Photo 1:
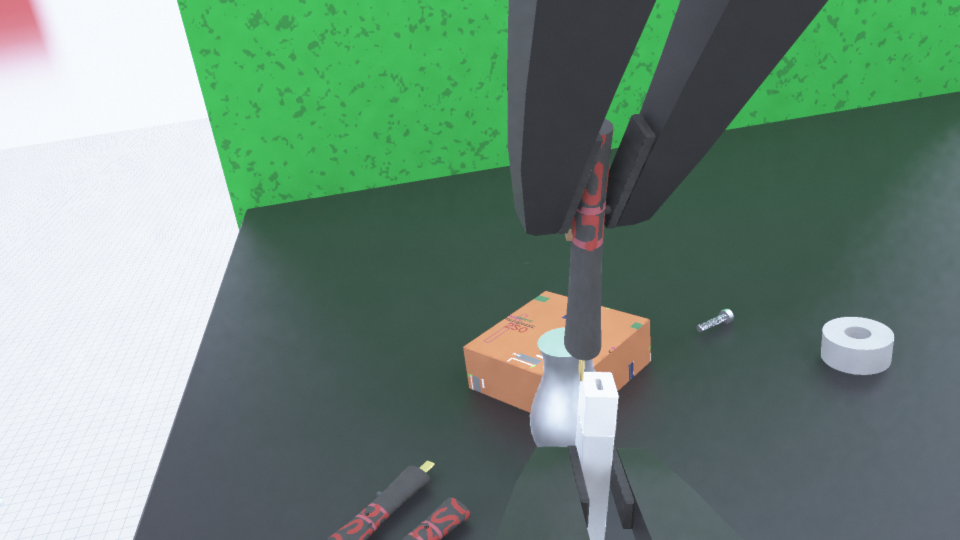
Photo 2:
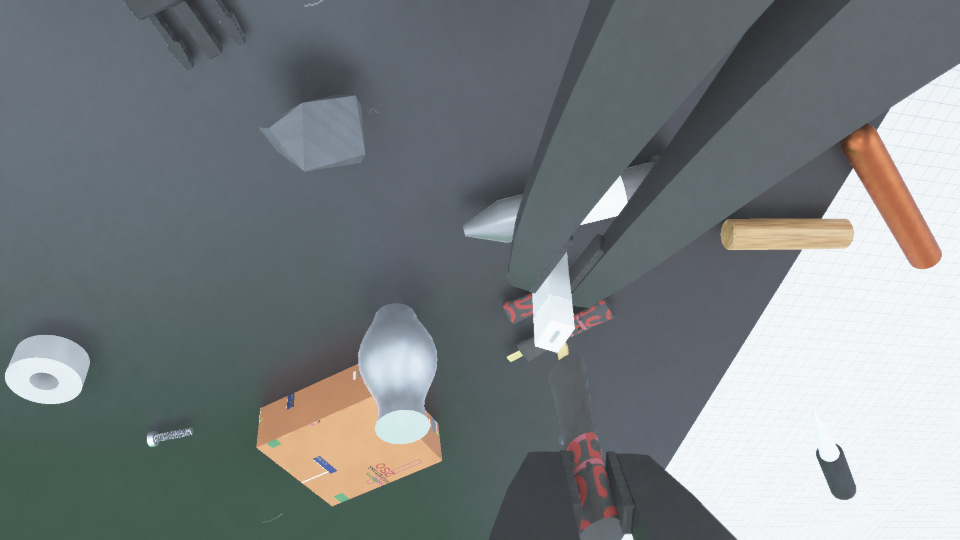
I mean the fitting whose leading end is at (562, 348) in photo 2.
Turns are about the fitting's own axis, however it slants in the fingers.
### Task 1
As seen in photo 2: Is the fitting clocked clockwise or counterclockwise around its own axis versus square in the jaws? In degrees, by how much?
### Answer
22° clockwise
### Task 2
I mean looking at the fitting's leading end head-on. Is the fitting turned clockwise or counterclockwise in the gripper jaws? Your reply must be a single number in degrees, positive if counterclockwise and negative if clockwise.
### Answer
22
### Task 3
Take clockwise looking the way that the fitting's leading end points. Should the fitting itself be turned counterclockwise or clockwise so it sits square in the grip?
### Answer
Counterclockwise
